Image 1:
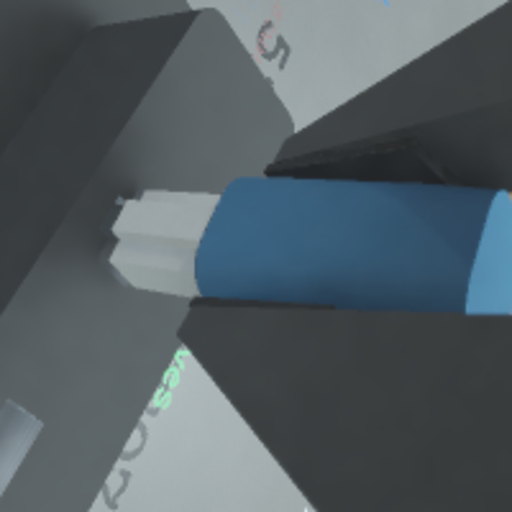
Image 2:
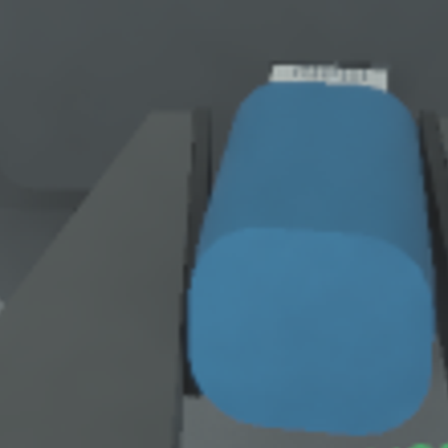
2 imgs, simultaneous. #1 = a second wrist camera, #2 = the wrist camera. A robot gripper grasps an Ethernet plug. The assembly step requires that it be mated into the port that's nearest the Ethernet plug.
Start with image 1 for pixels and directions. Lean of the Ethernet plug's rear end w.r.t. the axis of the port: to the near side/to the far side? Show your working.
Leading end at (138, 238)
30 mm back along its center line: (354, 264)
If it were straight, that would be at (333, 274)
The difference has a component of 21.1 px to the far side
At about 5.31 px/mm, that's 21.1 / 5.31 = 4.0 mm
Its rear end leans asin(4.0 / 30) = 8° that way, so its leading end points to the near side
Answer: far side
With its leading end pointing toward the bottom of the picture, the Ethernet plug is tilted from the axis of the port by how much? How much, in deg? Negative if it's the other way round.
3
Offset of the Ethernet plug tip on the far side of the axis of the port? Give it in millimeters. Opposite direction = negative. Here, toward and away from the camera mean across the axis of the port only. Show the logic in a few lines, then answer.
Image 1: leading end at (138, 238), port at (133, 237)
Image 2: leading end at (329, 98), port at (329, 94)
Let g be the gap along the axis, d the offset away from image 1's camera, and s the offset downward in image 1
s ≈ 0.0 mm
In image 1 it looks 0.7 mm out along the axis: 0.68 g + 0.73 d = 0.7
In image 2 it looks 0.4 mm out along the axis: 0.44 g - 0.85 d - 0.28 s = 0.4
Solving: g = 1.0 mm, d = 0.0 mm
Answer: 0.0
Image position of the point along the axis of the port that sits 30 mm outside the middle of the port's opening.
(325, 272)
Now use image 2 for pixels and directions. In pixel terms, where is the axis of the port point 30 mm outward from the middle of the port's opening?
(355, 264)
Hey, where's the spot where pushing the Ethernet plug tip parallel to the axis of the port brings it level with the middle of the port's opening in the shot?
(329, 93)
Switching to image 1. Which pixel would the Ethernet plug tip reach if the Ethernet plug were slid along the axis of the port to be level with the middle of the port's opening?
(133, 237)
